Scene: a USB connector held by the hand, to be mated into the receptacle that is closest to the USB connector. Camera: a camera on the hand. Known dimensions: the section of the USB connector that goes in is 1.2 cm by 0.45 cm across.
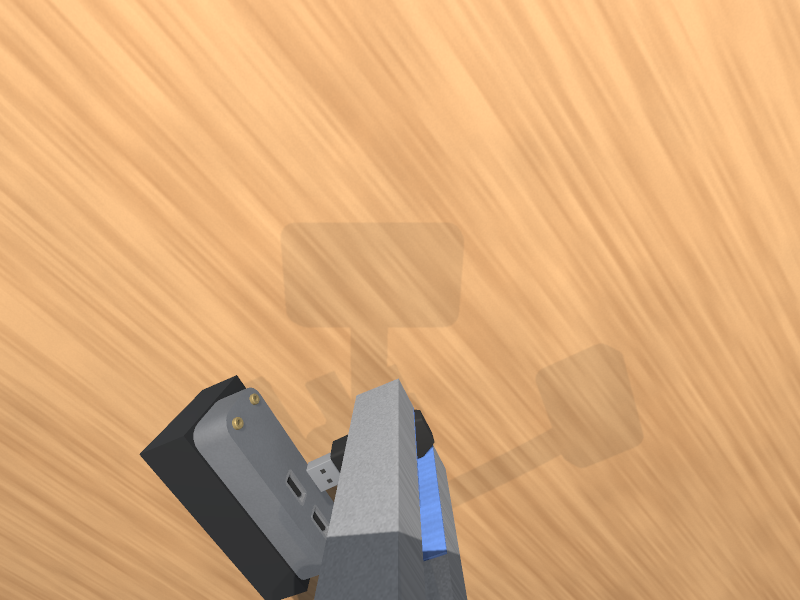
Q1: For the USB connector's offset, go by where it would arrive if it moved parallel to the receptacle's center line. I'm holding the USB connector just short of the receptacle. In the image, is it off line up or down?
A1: up

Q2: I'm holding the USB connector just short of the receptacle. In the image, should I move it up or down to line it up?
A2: down

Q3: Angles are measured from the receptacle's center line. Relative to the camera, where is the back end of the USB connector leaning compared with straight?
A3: Away from the camera

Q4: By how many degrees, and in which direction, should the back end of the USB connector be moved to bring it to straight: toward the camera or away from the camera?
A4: 3°, toward the camera

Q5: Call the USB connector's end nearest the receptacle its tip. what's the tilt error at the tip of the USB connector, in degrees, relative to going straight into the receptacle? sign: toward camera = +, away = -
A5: +3°

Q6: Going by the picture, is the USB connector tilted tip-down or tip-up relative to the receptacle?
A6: tip-down

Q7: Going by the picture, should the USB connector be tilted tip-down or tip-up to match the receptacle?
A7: tip-up

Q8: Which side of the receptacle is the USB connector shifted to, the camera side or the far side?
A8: The camera side, 3.1 mm.

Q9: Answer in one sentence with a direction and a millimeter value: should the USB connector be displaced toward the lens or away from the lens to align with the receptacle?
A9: It should be displaced 3.1 mm away from the lens.
